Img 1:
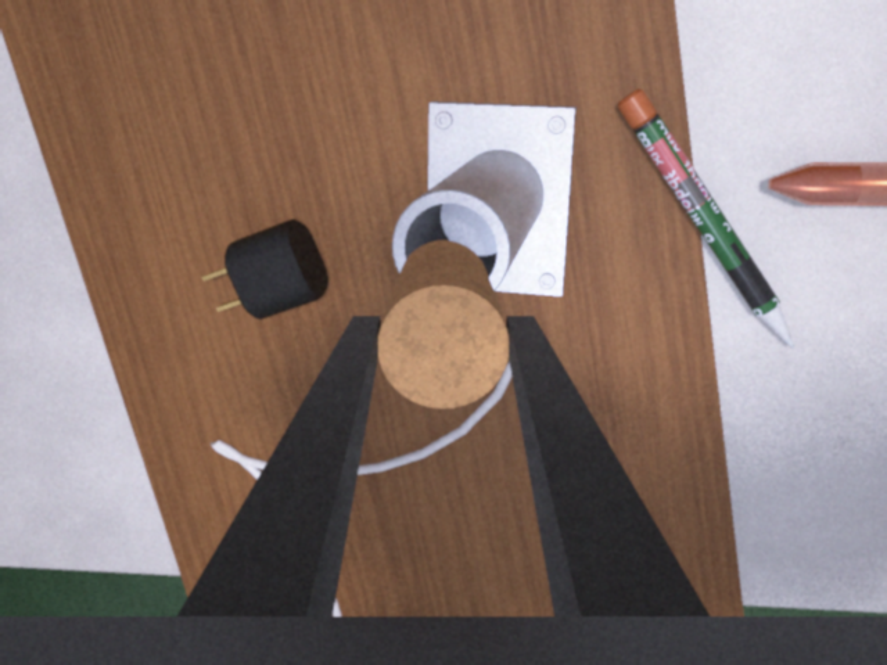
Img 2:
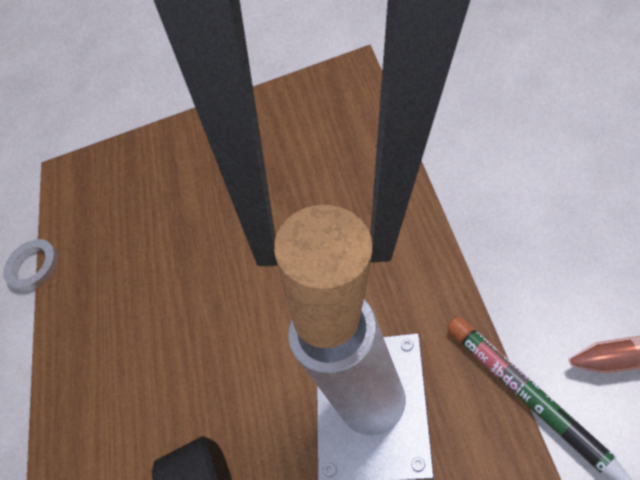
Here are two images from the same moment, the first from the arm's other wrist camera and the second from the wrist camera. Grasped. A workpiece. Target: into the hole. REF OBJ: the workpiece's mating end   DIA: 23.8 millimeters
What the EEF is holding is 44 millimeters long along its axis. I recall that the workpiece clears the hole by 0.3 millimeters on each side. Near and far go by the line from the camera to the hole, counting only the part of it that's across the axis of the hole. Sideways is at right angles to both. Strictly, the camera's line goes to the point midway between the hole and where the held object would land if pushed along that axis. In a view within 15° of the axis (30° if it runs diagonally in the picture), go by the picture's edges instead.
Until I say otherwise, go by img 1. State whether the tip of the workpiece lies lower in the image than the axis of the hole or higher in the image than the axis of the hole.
lower

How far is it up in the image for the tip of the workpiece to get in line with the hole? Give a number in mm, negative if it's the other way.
4

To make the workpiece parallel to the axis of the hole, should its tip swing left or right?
right

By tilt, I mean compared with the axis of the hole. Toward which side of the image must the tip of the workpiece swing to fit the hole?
Right

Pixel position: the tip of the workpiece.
[443, 283]

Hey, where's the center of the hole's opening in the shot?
[450, 250]

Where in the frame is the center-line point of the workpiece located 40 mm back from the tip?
[443, 342]

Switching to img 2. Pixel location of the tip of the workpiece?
[326, 316]

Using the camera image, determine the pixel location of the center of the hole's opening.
[331, 328]

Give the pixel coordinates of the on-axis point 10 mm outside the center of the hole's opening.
[324, 316]

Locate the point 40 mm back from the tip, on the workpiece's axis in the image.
[323, 252]

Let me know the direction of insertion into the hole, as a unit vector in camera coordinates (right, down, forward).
[0.24, 0.52, 0.82]

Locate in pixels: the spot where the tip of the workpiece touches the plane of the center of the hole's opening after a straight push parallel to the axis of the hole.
[338, 338]

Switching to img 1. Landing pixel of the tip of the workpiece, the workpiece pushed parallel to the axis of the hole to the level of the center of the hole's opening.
[458, 265]

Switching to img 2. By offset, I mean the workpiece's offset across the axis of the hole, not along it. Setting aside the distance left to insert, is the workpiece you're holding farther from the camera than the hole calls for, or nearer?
Nearer
